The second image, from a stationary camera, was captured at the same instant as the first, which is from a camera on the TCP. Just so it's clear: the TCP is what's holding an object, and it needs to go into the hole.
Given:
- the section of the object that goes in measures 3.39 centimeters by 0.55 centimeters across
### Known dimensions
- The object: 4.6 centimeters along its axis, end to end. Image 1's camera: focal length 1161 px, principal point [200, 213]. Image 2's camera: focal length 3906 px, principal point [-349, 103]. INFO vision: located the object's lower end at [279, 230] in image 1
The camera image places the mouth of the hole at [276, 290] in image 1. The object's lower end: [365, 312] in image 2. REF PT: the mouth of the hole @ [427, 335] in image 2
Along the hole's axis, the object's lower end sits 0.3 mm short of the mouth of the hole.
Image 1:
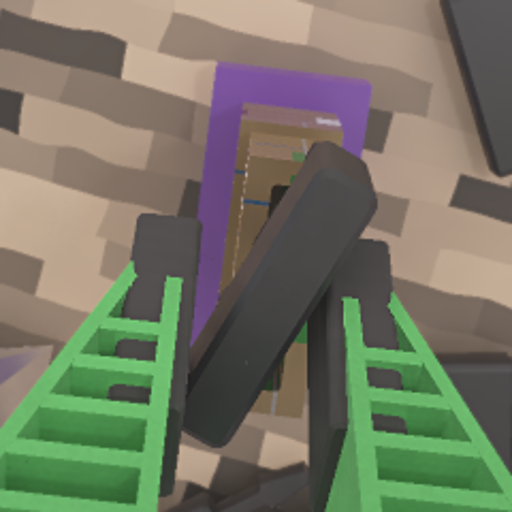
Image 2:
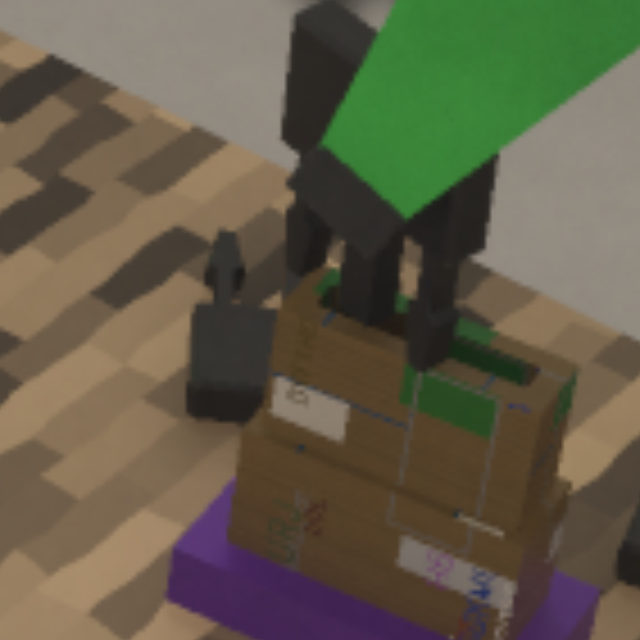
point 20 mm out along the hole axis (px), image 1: [277, 330]
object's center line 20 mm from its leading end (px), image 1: [276, 261]
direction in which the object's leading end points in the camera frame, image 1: [0.09, -0.20, 0.97]
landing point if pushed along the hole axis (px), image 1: [279, 230]
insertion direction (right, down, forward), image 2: [-0.03, 0.82, 0.57]
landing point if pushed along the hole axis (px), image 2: [364, 314]
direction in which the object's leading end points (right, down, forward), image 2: [0.01, 0.81, 0.59]

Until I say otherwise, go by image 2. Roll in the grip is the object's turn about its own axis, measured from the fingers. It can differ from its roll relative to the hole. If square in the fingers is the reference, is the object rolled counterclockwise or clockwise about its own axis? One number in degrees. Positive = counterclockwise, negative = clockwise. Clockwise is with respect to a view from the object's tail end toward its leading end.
-23

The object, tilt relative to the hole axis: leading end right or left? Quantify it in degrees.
right, 2 degrees
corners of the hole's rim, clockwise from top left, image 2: [331, 284], [543, 368], [526, 388], [314, 304]

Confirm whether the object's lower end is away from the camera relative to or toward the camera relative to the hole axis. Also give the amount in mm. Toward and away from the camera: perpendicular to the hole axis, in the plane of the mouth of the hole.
away, 3 mm

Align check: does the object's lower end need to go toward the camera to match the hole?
yes

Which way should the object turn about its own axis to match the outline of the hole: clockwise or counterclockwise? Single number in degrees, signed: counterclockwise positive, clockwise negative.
23
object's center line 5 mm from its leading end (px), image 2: [368, 286]

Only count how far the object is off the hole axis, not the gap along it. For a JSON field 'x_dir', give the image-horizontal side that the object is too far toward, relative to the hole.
left

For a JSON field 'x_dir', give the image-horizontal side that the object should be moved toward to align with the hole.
right
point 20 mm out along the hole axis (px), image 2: [447, 228]

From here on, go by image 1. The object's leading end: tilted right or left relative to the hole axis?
right
